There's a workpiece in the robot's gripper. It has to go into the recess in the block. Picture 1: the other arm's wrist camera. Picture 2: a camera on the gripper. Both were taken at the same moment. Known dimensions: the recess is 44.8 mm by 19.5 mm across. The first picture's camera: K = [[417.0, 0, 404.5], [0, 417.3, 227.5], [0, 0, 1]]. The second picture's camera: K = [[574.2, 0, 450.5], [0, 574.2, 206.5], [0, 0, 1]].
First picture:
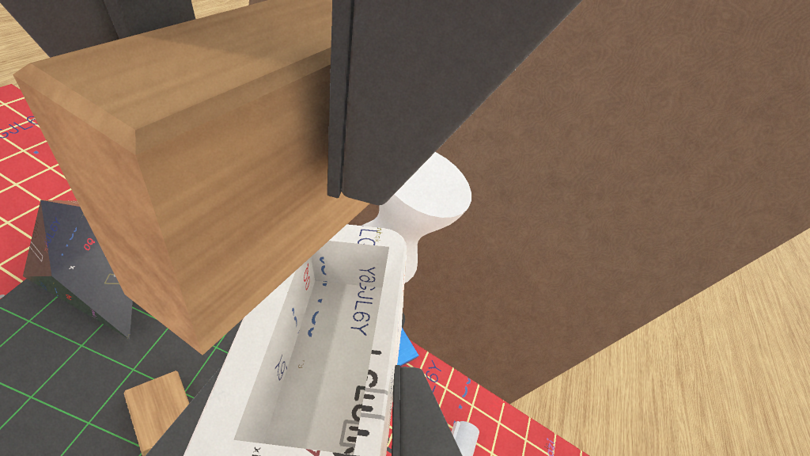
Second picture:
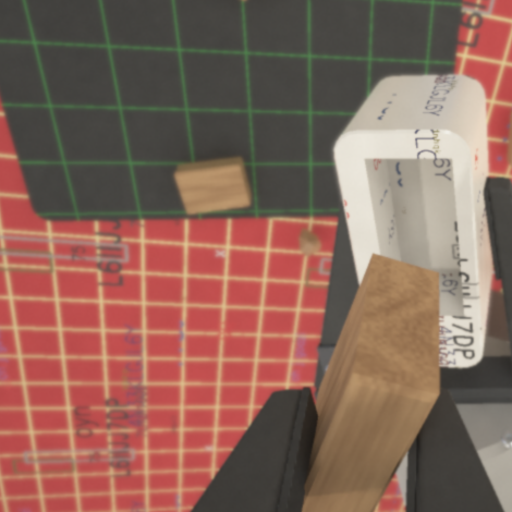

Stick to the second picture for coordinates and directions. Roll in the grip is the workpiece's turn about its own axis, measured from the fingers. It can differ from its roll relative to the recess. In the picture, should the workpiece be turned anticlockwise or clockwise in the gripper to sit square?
anticlockwise
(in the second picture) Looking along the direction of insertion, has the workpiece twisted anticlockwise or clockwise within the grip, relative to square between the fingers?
clockwise
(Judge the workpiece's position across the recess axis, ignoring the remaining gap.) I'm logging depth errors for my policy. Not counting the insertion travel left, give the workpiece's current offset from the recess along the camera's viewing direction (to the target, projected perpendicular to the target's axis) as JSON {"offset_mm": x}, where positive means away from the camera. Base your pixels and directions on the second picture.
{"offset_mm": 3.6}
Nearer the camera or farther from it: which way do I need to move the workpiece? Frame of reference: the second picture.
Nearer the camera.
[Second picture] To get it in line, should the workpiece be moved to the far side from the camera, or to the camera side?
To the camera side, 3.6 mm.
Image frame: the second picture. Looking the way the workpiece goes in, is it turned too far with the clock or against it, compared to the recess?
With it
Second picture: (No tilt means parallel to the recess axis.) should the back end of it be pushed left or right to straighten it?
left
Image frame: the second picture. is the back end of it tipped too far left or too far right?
right
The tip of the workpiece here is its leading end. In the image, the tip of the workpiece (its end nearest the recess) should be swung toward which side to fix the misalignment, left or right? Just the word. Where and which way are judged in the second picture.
right
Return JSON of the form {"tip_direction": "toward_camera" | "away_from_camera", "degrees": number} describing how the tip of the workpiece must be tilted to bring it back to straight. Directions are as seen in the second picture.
{"tip_direction": "toward_camera", "degrees": 3}
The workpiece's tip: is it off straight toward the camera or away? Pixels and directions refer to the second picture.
Away, by 3°.
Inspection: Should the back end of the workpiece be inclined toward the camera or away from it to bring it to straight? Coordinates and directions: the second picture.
The back end should be inclined 3° away from the camera.
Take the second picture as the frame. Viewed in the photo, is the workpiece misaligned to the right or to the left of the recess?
Left
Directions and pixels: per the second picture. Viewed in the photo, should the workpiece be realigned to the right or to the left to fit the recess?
Right
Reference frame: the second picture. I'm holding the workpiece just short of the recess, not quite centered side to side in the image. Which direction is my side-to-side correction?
Rightward.
